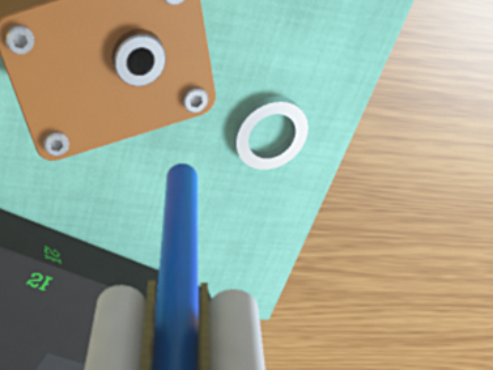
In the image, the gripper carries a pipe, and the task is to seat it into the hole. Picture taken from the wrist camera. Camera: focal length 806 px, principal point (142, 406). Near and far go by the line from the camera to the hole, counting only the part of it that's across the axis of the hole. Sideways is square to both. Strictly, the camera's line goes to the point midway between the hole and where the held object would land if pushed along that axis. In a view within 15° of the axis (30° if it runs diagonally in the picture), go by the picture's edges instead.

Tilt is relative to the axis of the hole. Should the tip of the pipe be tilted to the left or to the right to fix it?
The tip should be tilted to the left.
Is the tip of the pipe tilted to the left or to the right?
The tip is tilted to the right.
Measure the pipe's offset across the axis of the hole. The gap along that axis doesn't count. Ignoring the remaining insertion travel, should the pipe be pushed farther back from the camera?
No.
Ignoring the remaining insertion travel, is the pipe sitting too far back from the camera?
Yes.
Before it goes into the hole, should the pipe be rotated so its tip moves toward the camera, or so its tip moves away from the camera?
It should be rotated so its tip moves toward the camera.
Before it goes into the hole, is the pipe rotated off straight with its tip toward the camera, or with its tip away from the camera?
It's rotated with its tip away from the camera.
